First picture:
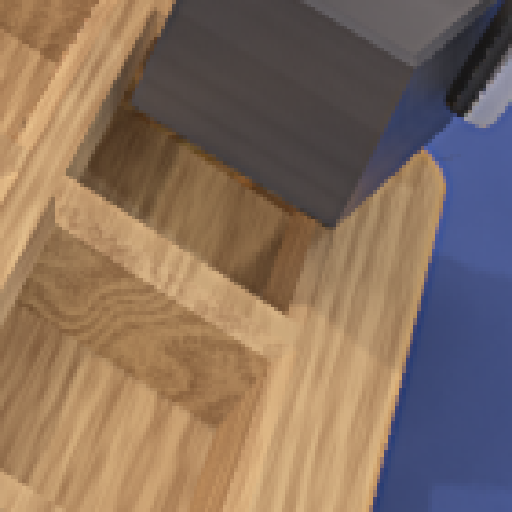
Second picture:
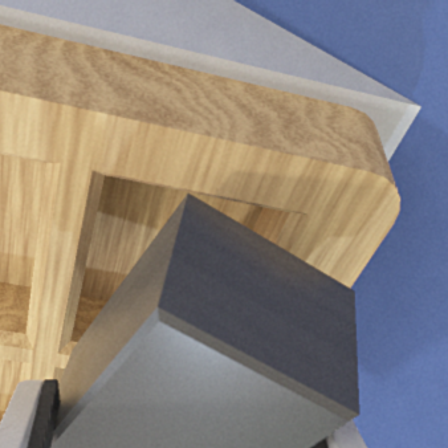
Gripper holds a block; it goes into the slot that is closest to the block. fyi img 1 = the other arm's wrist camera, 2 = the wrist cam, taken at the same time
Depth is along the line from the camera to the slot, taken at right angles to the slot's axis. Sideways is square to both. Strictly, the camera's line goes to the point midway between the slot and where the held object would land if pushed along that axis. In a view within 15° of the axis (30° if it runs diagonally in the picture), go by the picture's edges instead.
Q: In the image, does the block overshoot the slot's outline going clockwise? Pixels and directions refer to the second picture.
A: Yes.

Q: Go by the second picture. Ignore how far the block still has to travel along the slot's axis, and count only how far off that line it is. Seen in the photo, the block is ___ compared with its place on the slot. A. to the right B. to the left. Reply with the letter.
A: A

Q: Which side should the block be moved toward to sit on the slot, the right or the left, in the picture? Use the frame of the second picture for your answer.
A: left

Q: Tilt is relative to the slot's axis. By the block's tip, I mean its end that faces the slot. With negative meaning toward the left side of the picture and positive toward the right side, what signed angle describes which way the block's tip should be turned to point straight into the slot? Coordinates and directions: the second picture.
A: -9°

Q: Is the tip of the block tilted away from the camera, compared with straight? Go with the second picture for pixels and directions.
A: Yes

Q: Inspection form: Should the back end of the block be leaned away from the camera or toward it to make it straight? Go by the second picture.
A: The back end should be leaned 5° away from the camera.

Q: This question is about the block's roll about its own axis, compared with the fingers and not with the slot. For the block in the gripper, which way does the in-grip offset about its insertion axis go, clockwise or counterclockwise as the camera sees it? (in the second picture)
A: clockwise

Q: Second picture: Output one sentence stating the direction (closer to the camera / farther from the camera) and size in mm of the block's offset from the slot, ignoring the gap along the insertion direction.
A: The block is 2.4 mm closer to the camera.
